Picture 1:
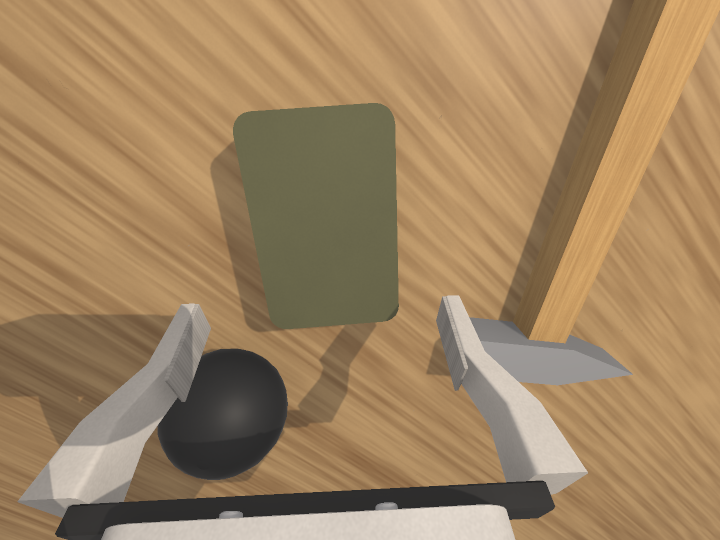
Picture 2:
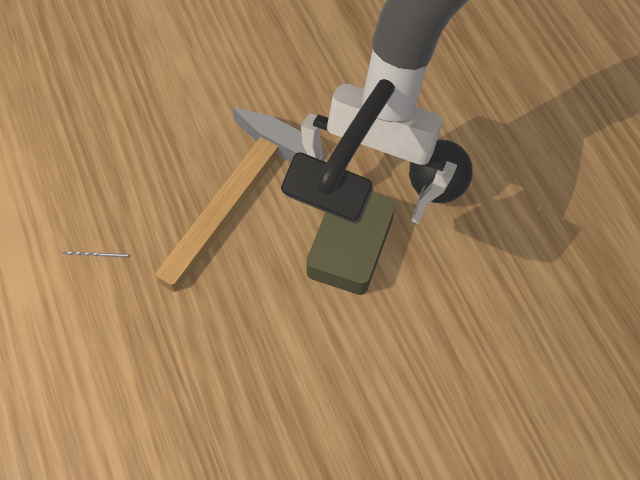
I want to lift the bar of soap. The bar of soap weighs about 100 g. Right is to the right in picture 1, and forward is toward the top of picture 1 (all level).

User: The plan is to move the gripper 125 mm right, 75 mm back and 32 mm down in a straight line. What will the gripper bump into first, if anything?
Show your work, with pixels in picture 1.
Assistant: Path of the gripper's tip: [323, 312] to [548, 391]
Height above the table: 41 mm to 10 mm
After 77 mm, a finger hits the hammer at [551, 365].
Answer: The hammer
